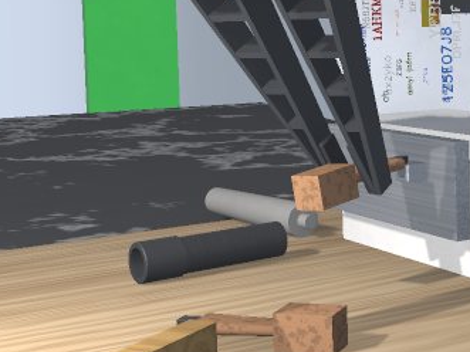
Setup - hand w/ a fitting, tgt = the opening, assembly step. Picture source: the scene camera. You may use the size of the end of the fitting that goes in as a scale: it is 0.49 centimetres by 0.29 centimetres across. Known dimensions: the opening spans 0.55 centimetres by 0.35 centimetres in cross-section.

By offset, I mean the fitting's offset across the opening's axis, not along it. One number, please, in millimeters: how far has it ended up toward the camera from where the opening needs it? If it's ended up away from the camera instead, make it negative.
+3.5 mm
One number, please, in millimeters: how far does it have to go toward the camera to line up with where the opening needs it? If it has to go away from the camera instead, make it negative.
-3.5 mm
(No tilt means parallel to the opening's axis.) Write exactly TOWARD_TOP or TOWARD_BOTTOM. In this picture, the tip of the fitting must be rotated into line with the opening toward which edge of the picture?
TOWARD_BOTTOM
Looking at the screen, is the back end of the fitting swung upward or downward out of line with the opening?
downward
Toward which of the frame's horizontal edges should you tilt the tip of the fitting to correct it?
Toward the bottom edge
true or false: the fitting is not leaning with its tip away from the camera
false
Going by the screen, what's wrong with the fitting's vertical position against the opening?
It's high
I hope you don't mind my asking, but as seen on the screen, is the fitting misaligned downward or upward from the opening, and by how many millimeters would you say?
Upward, 4.1 mm
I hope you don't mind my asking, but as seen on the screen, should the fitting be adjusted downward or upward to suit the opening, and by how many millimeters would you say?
Downward, 4.1 mm
